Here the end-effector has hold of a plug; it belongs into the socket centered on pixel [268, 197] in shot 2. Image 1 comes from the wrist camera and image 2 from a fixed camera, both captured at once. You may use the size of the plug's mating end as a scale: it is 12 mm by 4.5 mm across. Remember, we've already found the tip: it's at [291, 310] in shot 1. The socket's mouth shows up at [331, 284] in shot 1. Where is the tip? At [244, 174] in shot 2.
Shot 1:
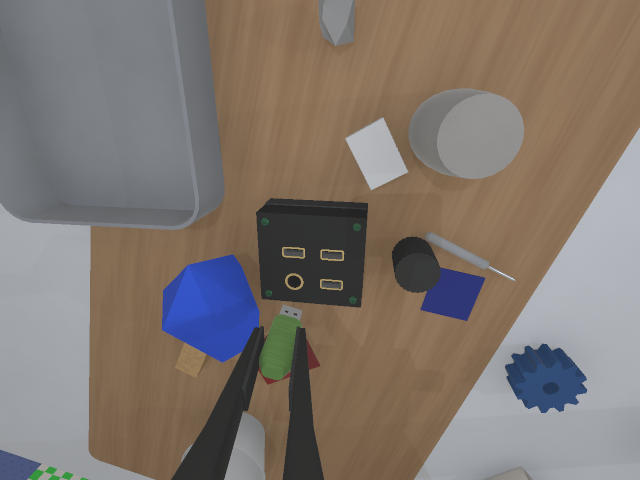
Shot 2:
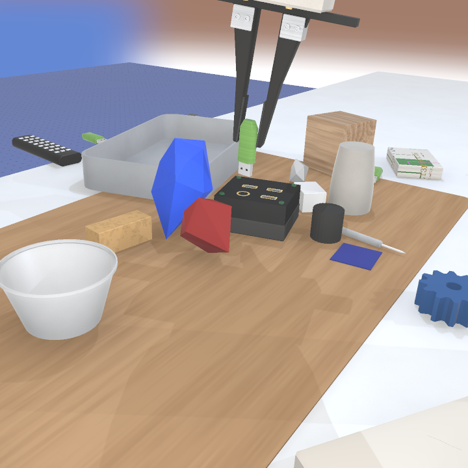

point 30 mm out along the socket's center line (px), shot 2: [271, 165]
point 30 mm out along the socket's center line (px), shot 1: [325, 312]
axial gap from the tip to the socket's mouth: 21 mm
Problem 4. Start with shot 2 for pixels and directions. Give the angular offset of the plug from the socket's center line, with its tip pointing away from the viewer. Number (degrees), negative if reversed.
1
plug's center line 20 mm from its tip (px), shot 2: [246, 152]
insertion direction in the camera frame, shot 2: [-0.04, 0.91, 0.42]
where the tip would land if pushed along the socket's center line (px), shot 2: [243, 196]
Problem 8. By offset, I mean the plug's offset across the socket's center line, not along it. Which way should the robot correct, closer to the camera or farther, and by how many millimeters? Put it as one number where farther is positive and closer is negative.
+2 mm
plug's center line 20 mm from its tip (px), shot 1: [285, 332]
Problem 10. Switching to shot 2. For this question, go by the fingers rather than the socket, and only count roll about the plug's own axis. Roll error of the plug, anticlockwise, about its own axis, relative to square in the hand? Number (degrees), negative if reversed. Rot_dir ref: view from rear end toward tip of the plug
-16
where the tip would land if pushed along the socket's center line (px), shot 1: [298, 292]
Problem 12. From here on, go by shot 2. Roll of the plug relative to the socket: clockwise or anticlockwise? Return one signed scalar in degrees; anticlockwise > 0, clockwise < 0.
-16
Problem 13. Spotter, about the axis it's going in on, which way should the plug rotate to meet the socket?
Counterclockwise
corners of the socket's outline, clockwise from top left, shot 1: [321, 280], [341, 281], [341, 288], [321, 287]
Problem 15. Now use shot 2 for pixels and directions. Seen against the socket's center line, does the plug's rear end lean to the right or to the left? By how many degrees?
2 degrees right
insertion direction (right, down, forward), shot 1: [0.13, -0.35, 0.93]
